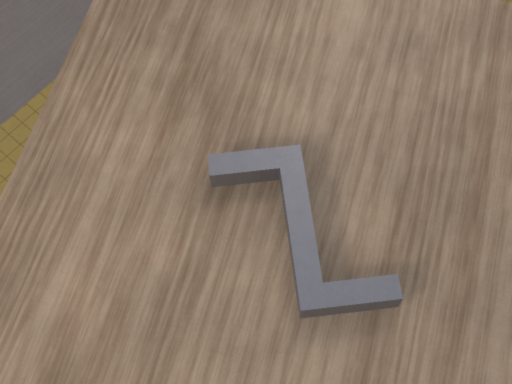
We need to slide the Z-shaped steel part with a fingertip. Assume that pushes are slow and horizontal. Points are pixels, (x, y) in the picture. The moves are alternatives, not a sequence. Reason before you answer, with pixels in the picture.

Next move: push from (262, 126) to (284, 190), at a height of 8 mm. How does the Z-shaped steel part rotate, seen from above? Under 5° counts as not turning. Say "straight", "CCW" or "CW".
Center of mass: (300, 228)
Looking along the push, its line passes 1 mm right of the center of mass.
That leaves almost no lever to turn it.
Answer: straight

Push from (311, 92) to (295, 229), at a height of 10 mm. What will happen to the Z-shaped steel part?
Center of mass: (300, 228)
Looking along the push, its line passes 3 mm right of the center of mass.
The fingertip meets that side 39° from head-on, so it slides along it, and the force ends up right of the center of mass.
That turns it counterclockwise.
Answer: It slides, and turns counterclockwise by about 10° (seen from above).
